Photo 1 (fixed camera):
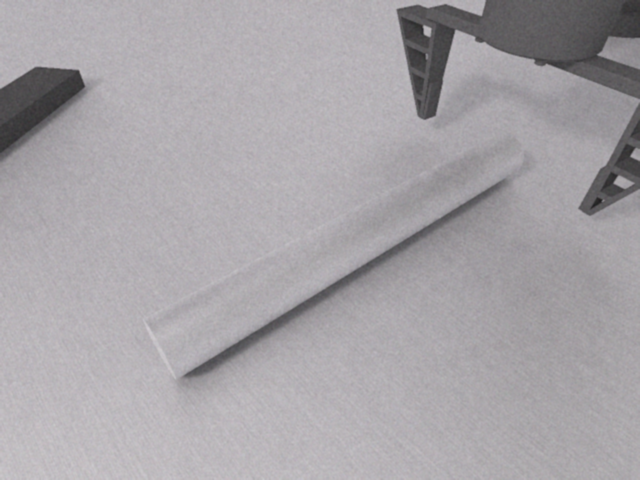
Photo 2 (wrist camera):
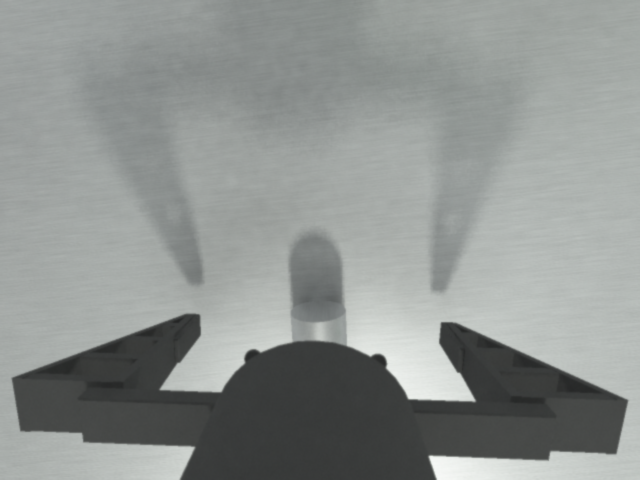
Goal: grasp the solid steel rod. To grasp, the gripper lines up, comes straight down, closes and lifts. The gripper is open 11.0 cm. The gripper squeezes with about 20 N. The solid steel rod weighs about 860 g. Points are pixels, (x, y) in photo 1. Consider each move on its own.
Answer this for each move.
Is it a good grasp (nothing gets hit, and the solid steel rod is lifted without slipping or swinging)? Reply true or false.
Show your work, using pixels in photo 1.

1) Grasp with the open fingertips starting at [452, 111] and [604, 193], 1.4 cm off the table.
Way in: clear.
Between the pads: nothing. They close 0.6 cm to the side of it.
Answer: false

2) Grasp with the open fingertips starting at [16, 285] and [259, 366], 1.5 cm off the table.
Way in: clear.
The fingers overlap it by 1.1 cm from their tips.
They only catch its edge, so the first finger pushes it aside.
Answer: false
